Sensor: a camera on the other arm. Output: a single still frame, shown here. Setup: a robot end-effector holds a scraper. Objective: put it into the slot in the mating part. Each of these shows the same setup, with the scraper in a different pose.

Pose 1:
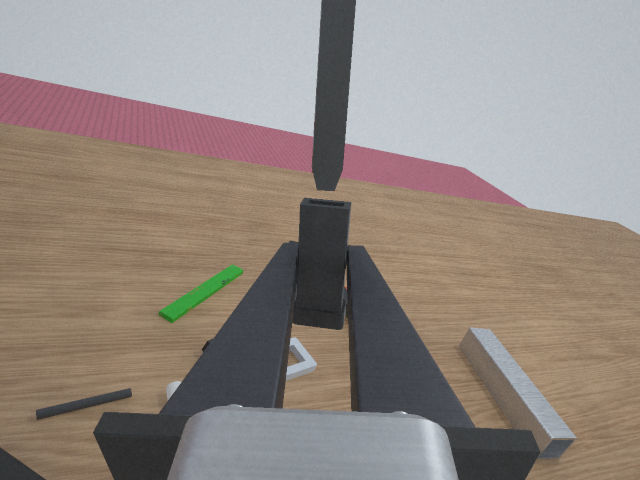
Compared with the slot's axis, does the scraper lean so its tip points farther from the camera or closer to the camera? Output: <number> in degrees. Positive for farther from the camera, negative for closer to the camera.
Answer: -8

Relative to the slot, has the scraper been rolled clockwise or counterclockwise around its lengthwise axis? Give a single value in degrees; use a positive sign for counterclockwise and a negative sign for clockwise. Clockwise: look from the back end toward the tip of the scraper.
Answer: 15

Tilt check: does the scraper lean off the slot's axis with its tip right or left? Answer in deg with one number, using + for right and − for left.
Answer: 0

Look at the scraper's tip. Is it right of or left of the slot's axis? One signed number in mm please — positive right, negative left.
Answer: -0.5

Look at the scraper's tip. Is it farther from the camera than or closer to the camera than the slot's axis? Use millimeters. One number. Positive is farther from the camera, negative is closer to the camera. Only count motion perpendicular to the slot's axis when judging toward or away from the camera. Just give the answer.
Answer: -5.5

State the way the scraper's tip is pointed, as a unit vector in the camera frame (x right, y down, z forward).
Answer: [-0.06, 0.97, 0.25]

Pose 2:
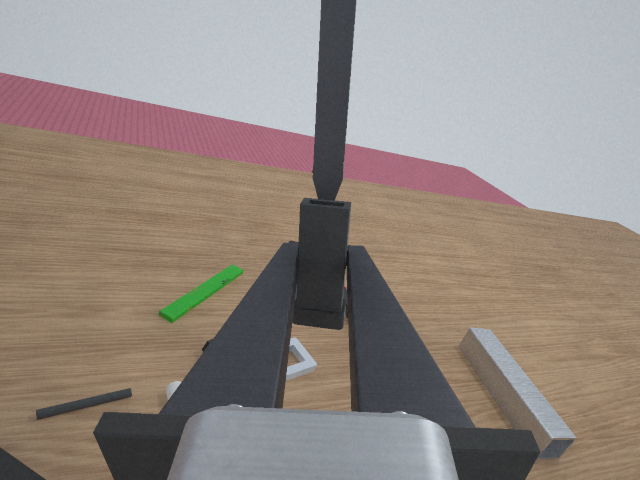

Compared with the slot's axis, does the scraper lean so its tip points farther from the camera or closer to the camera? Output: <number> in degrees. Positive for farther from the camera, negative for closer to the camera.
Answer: 0

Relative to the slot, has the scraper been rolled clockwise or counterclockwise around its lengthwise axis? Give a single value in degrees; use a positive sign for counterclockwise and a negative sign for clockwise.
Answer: 0

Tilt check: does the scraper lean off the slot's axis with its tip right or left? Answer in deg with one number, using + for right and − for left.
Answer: 0

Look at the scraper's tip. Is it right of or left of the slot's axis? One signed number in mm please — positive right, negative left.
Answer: 0.0

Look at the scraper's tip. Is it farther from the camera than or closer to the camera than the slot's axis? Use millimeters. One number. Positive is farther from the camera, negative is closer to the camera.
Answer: 0.0

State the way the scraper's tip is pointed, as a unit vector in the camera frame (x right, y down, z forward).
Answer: [-0.05, 0.92, 0.38]

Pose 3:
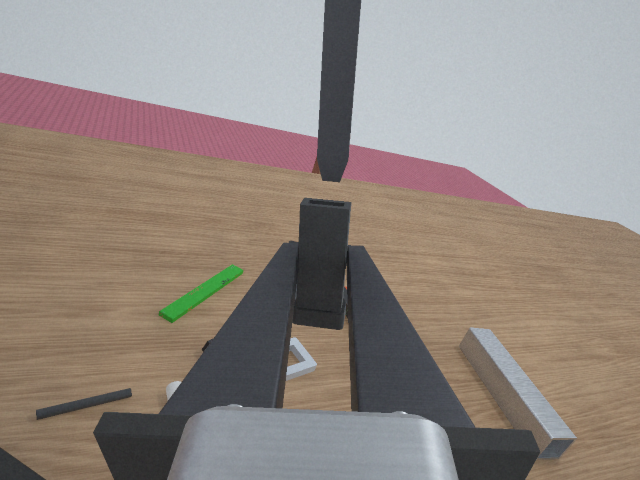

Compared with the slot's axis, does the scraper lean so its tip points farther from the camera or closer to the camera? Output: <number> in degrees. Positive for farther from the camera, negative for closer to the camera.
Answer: 0

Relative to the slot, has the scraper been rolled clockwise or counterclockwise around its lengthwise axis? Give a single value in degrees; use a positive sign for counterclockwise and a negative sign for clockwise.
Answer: 0

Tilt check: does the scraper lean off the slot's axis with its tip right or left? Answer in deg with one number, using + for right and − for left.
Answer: 0

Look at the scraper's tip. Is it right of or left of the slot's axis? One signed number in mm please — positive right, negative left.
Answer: 1.3

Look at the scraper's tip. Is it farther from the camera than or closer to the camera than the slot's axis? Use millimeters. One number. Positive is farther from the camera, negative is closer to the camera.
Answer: -5.0

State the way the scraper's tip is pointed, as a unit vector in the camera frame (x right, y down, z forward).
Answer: [-0.05, 0.92, 0.38]

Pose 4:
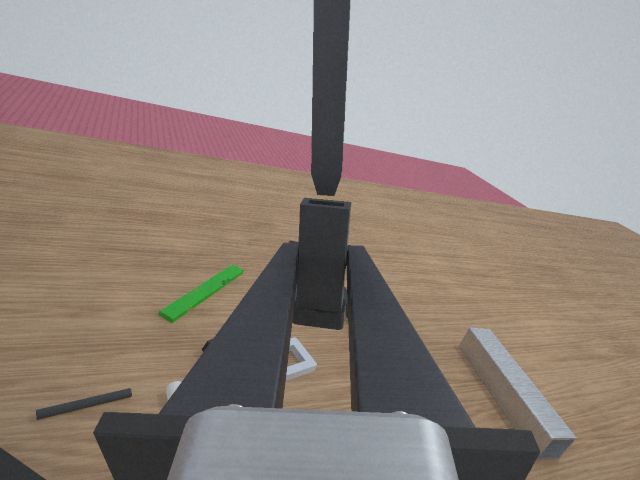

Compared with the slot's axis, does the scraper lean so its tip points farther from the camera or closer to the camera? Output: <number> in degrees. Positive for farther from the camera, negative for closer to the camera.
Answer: 4

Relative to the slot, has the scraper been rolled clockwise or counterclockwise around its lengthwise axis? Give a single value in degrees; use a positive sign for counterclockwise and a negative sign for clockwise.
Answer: 0

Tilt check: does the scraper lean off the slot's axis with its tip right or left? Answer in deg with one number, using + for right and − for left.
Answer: 2

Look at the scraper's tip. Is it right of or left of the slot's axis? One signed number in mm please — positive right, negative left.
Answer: -0.3

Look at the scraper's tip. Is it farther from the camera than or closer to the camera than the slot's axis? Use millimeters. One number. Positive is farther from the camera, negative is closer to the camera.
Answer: -2.7

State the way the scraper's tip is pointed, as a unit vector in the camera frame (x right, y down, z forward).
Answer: [-0.02, 0.90, 0.44]

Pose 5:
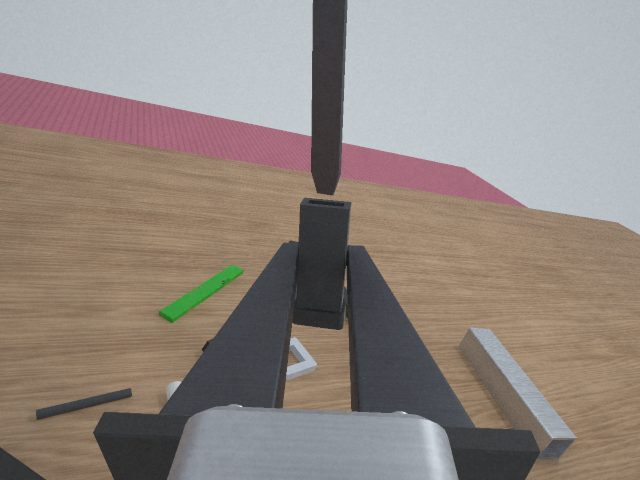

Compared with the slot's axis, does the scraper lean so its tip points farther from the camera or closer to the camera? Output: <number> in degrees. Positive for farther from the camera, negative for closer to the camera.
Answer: 0

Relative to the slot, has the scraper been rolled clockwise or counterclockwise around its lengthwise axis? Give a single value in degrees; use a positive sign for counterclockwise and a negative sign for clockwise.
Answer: -20

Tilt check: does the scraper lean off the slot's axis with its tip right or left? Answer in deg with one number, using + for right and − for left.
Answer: 2

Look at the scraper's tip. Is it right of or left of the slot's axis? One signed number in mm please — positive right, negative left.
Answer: -0.6

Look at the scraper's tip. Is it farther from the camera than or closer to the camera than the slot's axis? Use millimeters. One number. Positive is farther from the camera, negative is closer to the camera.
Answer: -4.6

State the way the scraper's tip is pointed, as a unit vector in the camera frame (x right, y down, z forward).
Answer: [-0.02, 0.93, 0.38]
